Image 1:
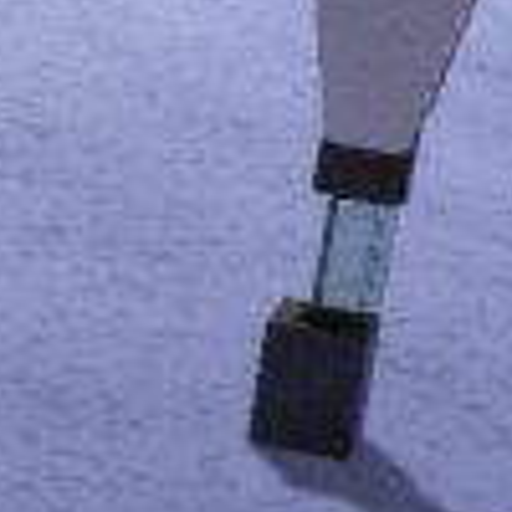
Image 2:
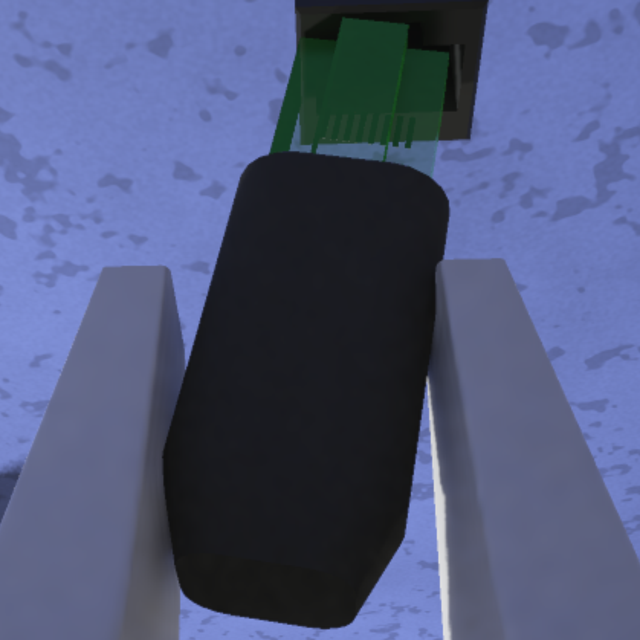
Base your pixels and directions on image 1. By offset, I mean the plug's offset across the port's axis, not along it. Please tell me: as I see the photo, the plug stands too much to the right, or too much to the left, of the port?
Too much to the right
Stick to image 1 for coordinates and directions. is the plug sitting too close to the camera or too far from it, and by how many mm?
too far from the camera, 1.2 mm
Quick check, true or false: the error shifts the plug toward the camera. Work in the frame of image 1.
False
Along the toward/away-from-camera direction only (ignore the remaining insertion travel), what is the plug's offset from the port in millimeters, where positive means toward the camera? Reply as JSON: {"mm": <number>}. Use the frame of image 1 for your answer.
{"mm": -1.2}
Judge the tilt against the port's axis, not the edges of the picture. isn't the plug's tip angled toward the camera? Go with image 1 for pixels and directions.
yes
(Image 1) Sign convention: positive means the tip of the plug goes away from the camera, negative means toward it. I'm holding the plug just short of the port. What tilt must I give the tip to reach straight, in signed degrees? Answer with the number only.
10.8
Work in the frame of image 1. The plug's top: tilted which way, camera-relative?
Away from the camera.
